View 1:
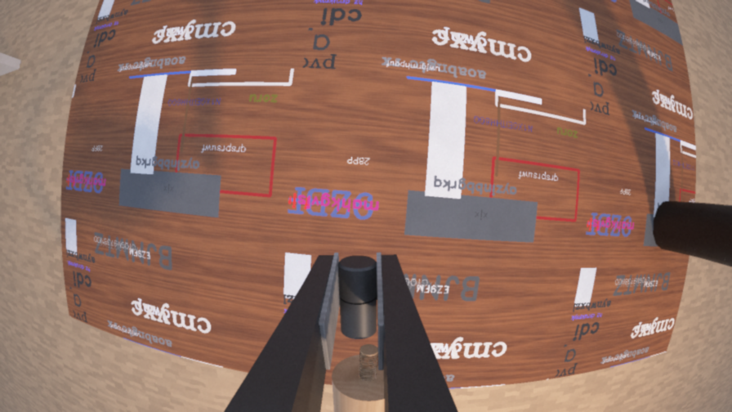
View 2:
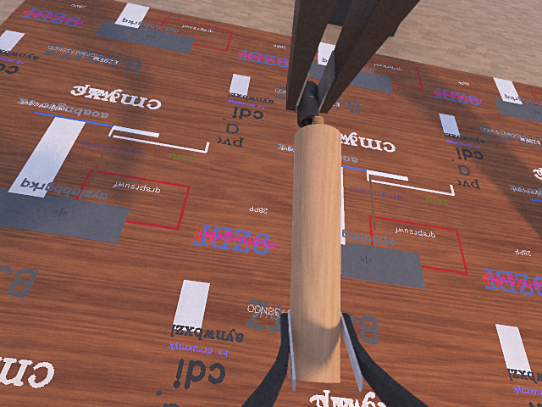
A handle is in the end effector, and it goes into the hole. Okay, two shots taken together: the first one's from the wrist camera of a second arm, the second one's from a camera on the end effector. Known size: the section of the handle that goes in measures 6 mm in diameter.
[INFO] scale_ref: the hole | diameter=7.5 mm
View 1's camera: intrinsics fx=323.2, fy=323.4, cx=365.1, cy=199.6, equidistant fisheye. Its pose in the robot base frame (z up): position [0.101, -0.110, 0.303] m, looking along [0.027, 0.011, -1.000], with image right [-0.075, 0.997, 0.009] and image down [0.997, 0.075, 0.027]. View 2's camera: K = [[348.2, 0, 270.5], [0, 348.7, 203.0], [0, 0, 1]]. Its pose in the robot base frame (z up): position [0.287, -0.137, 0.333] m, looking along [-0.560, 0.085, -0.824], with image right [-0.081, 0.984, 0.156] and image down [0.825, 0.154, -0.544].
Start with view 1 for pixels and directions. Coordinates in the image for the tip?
(369, 349)
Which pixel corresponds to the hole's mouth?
(358, 329)
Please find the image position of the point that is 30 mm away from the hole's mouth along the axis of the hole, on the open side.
(360, 392)
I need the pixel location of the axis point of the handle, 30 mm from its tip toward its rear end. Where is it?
(365, 411)
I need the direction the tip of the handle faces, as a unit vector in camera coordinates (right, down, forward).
[0.03, -0.98, -0.21]
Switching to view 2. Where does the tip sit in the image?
(318, 119)
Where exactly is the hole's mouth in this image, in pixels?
(308, 122)
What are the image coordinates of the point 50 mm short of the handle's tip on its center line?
(316, 208)
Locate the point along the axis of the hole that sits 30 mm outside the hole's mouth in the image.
(309, 171)
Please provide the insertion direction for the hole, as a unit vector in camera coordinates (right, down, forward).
[0.03, -0.92, 0.40]
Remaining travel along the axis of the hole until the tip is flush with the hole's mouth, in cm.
0.3 cm
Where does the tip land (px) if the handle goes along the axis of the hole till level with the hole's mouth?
(317, 114)
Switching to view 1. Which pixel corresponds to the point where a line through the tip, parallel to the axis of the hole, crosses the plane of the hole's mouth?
(369, 342)
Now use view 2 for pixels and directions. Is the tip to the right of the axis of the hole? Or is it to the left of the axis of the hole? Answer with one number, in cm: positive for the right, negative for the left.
0.5
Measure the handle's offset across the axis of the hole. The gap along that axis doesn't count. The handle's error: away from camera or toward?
Toward the camera.
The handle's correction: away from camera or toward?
Away from the camera.
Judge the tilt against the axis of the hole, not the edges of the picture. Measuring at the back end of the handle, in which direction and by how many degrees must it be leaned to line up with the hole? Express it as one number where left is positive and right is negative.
-2.3°
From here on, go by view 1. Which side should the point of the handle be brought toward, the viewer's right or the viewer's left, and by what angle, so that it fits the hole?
The viewer's left, 2.3°
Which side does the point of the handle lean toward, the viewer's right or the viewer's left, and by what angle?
The viewer's right, 2.3°
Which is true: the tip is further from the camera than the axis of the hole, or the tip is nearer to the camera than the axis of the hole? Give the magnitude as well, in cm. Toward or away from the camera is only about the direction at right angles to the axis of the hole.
Nearer, 0.7 cm
